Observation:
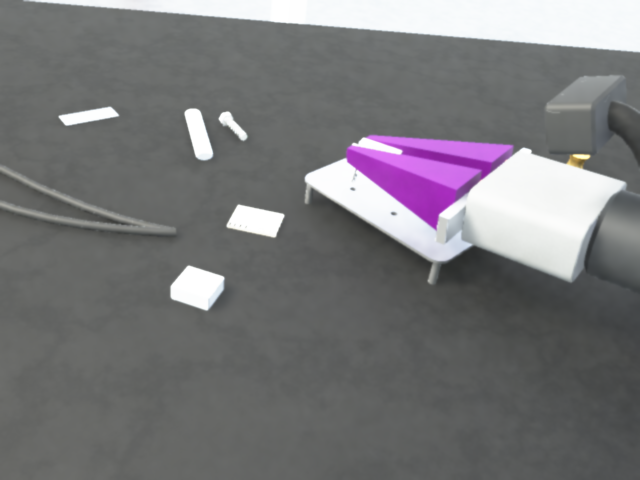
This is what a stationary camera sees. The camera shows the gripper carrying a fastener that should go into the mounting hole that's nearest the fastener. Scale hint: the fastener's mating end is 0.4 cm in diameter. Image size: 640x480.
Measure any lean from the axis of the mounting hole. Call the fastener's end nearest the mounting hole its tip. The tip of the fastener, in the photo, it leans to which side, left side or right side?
left
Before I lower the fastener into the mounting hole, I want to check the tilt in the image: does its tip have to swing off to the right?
Yes
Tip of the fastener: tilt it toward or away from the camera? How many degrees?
Toward, 5°
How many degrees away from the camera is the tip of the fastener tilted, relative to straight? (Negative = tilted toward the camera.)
5°
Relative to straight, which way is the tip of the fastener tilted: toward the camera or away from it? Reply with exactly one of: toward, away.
away
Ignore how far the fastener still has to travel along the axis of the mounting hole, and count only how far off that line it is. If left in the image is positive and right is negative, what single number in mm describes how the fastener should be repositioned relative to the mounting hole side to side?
-1 mm
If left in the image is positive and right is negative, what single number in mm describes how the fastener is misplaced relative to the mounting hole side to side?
+1 mm
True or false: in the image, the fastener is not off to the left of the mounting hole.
False
